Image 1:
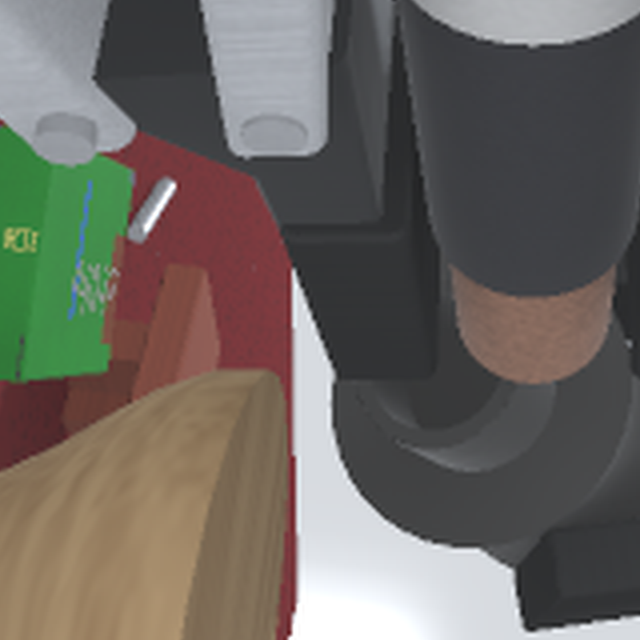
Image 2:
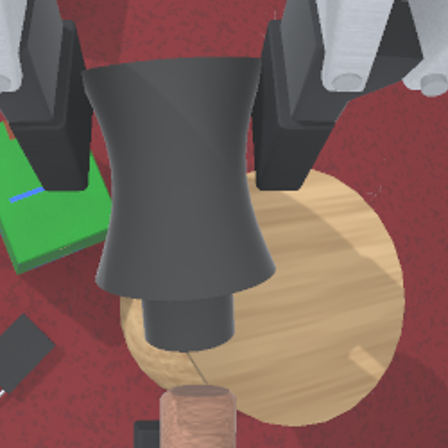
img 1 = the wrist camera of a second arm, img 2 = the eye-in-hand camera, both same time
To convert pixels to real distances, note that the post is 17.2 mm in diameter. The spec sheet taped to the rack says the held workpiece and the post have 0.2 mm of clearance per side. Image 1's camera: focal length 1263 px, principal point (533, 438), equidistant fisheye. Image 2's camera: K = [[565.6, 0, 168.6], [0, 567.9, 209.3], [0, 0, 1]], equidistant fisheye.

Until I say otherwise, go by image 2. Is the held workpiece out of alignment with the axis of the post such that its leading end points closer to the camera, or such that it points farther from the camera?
farther
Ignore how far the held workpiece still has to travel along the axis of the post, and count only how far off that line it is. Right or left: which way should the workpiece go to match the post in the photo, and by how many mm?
Right, 2.4 mm
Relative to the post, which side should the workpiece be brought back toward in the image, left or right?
Right
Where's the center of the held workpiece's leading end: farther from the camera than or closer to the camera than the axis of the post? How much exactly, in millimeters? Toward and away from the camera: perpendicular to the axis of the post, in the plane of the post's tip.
farther, 11.8 mm
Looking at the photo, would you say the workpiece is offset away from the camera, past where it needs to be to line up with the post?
Yes
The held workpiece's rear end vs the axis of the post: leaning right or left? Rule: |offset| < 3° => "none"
left
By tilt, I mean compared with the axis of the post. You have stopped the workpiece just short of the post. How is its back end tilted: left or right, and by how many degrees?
Left, 4°
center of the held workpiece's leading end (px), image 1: (435, 360)
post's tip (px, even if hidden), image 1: (533, 318)
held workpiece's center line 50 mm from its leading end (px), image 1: (540, 438)
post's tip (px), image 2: (199, 390)
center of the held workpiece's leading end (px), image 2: (189, 334)
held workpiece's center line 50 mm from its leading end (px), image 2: (175, 126)
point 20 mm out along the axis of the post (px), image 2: (200, 302)
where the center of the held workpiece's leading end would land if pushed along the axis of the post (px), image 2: (189, 380)
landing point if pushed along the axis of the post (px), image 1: (428, 321)
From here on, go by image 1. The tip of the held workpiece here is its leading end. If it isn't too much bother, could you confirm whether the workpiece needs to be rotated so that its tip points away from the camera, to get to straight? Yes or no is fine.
Yes
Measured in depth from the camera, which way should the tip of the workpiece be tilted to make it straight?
Away from the camera
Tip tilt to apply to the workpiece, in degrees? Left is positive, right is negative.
-16°
